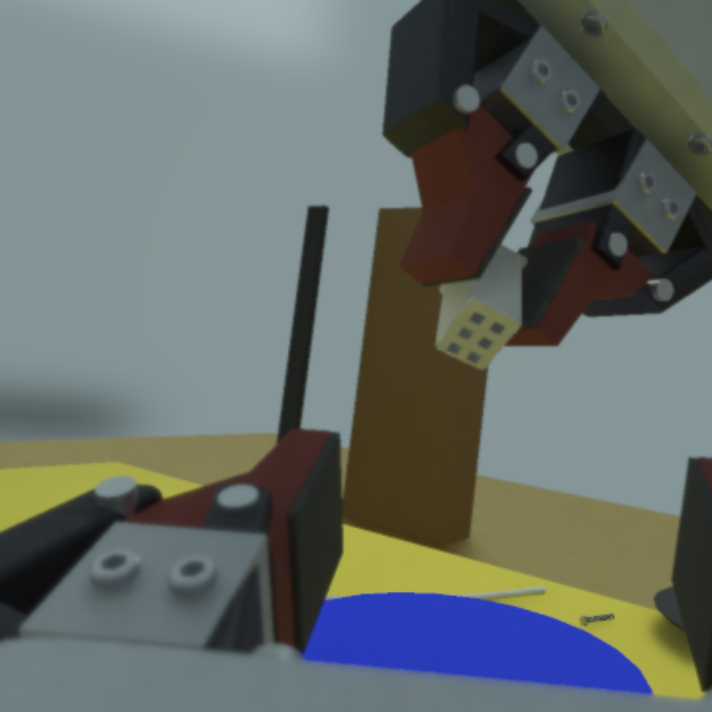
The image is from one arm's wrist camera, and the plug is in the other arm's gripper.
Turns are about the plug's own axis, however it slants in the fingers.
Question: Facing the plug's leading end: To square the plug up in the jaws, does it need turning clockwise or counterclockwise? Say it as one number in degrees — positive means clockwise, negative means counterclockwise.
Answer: 14.5
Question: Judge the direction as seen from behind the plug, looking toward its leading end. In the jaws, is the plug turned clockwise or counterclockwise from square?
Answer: clockwise
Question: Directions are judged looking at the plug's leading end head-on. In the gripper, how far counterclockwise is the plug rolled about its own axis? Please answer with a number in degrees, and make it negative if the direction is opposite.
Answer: 14.5
